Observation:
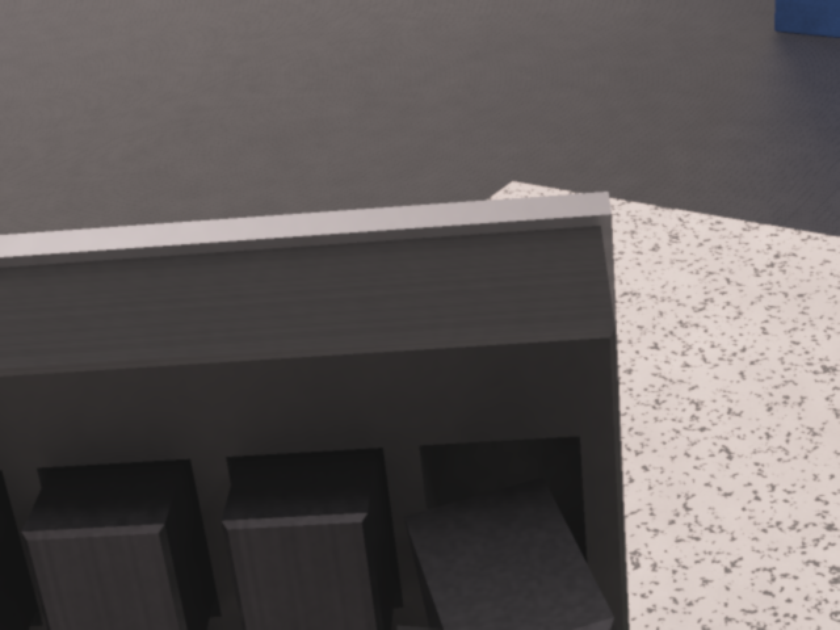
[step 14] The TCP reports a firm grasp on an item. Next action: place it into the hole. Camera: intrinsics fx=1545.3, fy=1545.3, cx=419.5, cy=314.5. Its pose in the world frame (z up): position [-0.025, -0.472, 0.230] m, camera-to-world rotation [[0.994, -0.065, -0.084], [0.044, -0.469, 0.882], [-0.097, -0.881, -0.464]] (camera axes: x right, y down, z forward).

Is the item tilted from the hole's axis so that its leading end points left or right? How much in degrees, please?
14.9 degrees left

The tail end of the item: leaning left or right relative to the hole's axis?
Right

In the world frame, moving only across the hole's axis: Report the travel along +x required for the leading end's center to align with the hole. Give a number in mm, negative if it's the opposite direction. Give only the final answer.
+2.8

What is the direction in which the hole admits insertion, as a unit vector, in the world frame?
[0.00, 1.00, 0.00]

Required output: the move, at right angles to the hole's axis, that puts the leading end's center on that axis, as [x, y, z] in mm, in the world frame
[2.8, 0.0, 2.1]

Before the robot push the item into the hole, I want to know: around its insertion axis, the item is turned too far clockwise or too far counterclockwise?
Too far counterclockwise

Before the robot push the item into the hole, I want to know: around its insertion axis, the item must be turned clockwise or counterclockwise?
Clockwise

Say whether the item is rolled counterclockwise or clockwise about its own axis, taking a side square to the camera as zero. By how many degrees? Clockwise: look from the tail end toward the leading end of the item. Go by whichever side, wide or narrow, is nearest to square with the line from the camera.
8.7 degrees clockwise

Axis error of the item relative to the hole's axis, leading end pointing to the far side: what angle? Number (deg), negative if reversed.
-0.8

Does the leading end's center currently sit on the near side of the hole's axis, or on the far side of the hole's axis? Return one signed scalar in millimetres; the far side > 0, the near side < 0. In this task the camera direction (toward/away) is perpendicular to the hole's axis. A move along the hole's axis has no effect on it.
+2.3

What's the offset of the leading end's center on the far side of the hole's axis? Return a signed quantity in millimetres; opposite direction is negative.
+2.3
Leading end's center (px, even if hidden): [486, 565]
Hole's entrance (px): [506, 523]
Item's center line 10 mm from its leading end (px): [506, 613]
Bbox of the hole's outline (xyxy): [419, 436, 589, 606]
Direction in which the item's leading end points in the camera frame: [-0.21, -0.47, 0.86]
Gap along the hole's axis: 5.9 mm
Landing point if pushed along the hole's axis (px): [486, 537]
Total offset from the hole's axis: 3.5 mm
